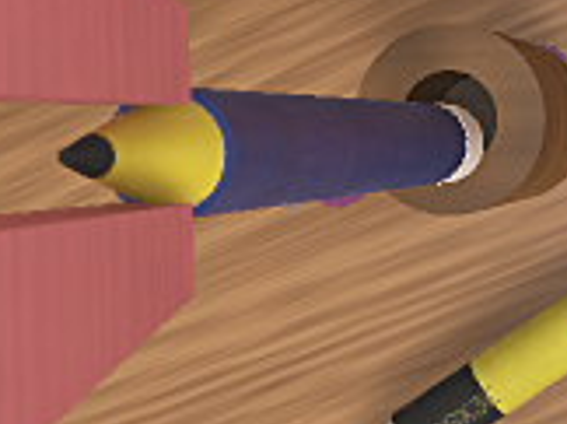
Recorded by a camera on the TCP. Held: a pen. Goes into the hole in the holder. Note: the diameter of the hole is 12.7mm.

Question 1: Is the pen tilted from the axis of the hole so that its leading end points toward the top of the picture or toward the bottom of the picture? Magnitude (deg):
0.0 deg

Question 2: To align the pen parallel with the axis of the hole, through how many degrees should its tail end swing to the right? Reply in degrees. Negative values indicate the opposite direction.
0.4

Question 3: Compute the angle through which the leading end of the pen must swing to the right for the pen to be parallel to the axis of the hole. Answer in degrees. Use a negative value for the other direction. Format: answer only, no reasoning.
-0.4

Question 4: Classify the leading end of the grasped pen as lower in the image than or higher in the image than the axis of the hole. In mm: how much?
3.1 mm lower

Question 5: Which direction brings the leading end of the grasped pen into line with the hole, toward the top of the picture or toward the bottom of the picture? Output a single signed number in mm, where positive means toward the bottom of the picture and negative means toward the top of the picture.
-3.1
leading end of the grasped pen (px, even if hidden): (446, 143)
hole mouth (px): (449, 119)
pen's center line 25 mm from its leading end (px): (410, 144)
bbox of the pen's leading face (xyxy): [416, 112, 476, 173]
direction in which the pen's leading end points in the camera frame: [0.14, -0.03, 0.99]

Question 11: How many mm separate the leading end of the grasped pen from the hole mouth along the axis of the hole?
Hard to tell when looking along the axis: about 0 to 21 mm. A look from the side would settle it.
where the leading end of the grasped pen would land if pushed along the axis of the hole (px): (452, 142)
